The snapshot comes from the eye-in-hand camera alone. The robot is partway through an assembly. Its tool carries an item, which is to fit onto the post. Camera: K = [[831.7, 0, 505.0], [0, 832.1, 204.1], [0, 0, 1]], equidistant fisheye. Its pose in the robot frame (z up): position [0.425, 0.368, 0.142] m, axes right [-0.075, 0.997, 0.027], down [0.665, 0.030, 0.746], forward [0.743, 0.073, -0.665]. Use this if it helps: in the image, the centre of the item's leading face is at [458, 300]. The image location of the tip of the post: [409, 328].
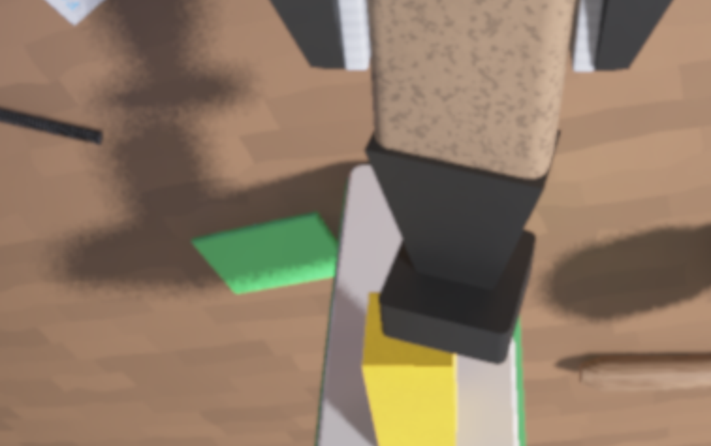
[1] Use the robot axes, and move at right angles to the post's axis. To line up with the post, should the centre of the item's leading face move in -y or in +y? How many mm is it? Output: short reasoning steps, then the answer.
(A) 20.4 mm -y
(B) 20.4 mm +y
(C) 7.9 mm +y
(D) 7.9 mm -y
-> Move right ≈ -7.9 mm, along [-0.04, 1.00, -0.08]
Move away from the camera ≈ -0.6 mm, along [0.00, -0.07, -1.00]
y: -7.9 × 1.0 + -0.6 × -0.07 = -7.9 mm
Answer: D
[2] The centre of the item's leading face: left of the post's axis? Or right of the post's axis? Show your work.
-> Leading end at [458, 300], post at [409, 328]
Gap along the axis ≈ 5.8 mm
Pushed straight on, it lands at [458, 321]
Its miss has a component of 49.8 px right
Scale that way ≈ 6.34 px/mm
Offset = 49.8 / 6.34 = 7.9 mm
Answer: Right
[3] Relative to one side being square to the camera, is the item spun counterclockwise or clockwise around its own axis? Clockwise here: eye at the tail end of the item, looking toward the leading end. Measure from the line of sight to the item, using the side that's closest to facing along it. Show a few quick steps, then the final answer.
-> Across its leading end, its midline runs from [398, 286] to [519, 315]
Square to the camera, that would run from [395, 298] to [521, 302]
So it's rolled about 14° clockwise
Answer: Clockwise
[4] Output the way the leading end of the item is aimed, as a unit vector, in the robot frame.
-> [1.00, 0.01, 0.00]
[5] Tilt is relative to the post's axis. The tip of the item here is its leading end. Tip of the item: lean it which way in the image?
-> Right
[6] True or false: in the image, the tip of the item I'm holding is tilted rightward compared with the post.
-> False
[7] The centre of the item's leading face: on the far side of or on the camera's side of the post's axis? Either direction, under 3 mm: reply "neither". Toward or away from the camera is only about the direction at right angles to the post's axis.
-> neither
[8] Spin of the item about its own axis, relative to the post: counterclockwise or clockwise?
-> Clockwise
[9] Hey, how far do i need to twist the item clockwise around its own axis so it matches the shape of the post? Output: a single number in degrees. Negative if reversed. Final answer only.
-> -15
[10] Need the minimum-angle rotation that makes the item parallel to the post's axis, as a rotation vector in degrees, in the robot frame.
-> [0, 0, 2]
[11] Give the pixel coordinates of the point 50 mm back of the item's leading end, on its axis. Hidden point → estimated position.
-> [468, 33]
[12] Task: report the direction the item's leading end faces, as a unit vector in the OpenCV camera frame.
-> [-0.06, 0.66, 0.74]
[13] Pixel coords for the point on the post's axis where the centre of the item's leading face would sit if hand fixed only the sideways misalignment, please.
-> [407, 307]
